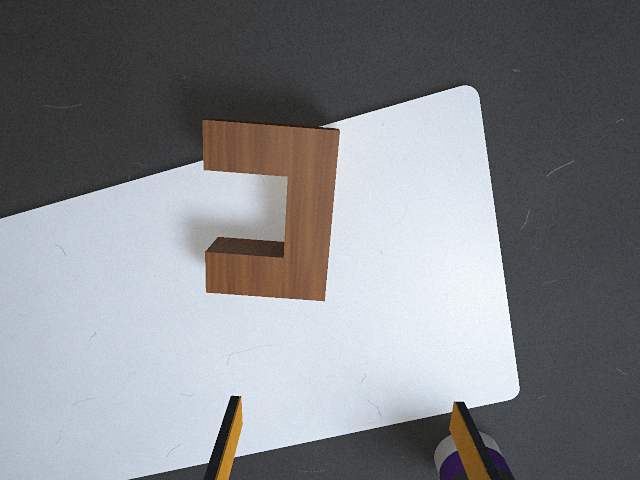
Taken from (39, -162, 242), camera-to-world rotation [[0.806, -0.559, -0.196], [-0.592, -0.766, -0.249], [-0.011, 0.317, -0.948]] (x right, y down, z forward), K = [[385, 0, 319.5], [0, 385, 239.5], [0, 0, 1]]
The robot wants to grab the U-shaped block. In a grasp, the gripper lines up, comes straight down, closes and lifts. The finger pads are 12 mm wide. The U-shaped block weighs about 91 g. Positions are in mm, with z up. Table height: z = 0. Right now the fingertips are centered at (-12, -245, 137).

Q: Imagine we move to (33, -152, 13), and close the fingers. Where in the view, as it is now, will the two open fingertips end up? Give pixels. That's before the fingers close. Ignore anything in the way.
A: (242, 101) and (368, 104)

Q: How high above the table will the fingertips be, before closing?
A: 13 mm

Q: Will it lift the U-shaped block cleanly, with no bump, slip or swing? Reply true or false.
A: false

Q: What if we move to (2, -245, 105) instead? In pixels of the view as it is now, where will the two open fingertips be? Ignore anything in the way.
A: (284, 337) and (457, 341)

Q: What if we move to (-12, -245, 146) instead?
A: (236, 430) and (459, 436)

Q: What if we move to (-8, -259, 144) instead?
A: (275, 448) and (491, 454)

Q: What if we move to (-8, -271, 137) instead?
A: (299, 452) and (500, 457)
